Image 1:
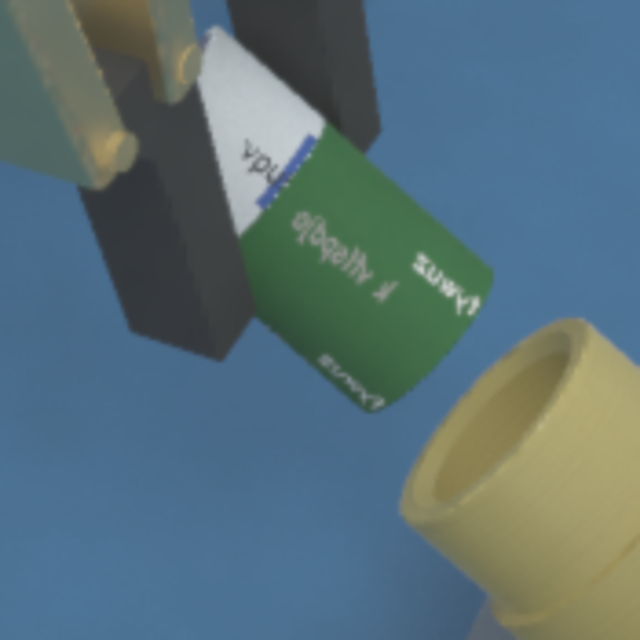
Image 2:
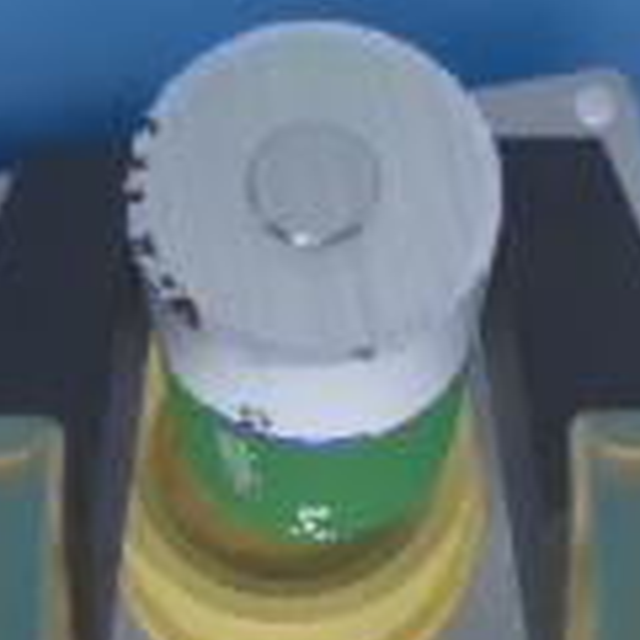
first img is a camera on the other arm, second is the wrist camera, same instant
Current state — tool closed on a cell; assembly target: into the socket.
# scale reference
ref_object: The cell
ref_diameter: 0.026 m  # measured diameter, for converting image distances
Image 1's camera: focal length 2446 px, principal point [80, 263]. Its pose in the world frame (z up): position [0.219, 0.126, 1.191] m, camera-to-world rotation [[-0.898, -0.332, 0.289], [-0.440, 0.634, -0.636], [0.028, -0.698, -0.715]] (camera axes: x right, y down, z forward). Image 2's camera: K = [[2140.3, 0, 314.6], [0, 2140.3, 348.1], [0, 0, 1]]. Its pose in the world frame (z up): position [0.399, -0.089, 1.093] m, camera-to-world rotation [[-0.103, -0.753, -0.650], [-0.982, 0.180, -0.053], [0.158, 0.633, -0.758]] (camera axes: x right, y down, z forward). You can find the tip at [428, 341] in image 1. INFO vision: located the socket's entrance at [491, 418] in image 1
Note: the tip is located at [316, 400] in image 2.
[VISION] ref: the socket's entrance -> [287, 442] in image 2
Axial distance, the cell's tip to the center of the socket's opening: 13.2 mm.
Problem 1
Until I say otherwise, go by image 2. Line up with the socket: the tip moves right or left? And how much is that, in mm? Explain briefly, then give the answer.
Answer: Tip at [316, 400], socket at [287, 442]
Gap along the axis ≈ 13.2 mm
Pushed straight in, it lands at [317, 440]
Its miss has a component of 29.6 px right
Scale that way ≈ 10.33 px/mm
Offset = 29.6 / 10.33 = 2.9 mm
Answer: 2.9 mm left

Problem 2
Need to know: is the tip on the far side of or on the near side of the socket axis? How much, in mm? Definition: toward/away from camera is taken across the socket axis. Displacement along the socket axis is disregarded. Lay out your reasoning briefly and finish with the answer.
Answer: Image 2: tip at [316, 400], socket at [287, 442]
Image 1: tip at [428, 341], socket at [491, 418]
Let g be the gap along the axis, d the offset away from image 2's camera, and s the offset to the right in image 2
s ≈ 2.9 mm
In image 2 it looks 3.6 mm out along the axis: 0.27 g + 0.96 d - 0.02 s = 3.6
In image 1 it looks 13.1 mm out along the axis: 0.96 g + 0.24 d + 0.17 s = 13.1
Solving: g = 13.1 mm, d = 0.1 mm
Answer: 0.1 mm to the far side

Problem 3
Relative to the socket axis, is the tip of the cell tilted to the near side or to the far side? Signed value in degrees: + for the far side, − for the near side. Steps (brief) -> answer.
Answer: If it were straight, the cell would be seen about 17° from end-on
It's seen about 17° from end-on
Its rear end leans 17 - 17 = 0°
Answer: 0

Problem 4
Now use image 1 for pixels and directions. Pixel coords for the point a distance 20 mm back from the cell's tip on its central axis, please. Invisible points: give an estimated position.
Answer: [319, 245]

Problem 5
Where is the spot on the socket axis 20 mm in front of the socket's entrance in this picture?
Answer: [382, 323]

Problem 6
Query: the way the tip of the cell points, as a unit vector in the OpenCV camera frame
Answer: [0.75, 0.65, 0.12]

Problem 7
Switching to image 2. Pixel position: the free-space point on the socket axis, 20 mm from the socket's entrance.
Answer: [283, 380]

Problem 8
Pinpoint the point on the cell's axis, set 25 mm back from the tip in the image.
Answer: [315, 309]

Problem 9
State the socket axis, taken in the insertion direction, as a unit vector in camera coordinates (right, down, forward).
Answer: [0.01, 0.31, 0.95]

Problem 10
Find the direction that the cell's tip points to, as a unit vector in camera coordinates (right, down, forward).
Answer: [0.00, 0.32, 0.95]

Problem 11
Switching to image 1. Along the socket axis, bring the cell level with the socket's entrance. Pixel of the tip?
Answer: [499, 403]

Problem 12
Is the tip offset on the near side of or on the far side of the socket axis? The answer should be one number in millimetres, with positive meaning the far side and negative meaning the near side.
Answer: +1.7

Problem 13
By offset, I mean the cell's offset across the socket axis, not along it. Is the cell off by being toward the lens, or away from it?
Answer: Away from the lens, 1.7 mm.
